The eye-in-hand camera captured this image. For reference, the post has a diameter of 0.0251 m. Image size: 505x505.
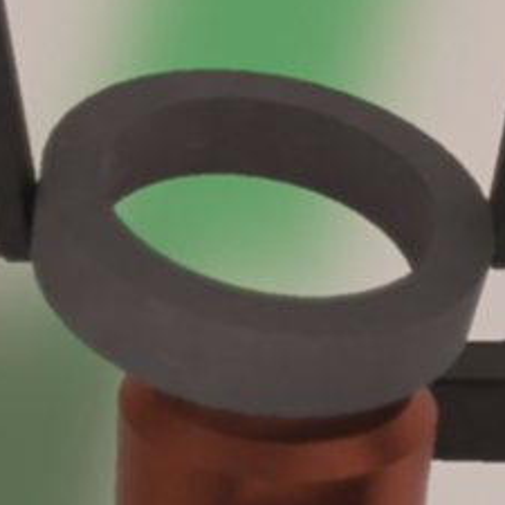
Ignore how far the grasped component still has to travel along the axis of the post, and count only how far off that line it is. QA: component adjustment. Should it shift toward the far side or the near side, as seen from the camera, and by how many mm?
Near side, 8 mm

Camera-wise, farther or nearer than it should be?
Farther

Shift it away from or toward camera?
Toward

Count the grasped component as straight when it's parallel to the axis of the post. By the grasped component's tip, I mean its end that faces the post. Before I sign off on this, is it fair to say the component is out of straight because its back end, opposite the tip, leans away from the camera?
No

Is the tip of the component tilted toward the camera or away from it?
away

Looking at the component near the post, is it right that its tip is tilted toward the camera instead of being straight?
No

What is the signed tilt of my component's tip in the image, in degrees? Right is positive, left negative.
-7°

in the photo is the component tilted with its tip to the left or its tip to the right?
left

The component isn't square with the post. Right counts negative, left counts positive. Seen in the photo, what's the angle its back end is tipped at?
-7°

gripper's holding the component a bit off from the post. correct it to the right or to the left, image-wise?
to the right

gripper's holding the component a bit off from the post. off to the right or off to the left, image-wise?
to the left

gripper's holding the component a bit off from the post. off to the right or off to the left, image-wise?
to the left
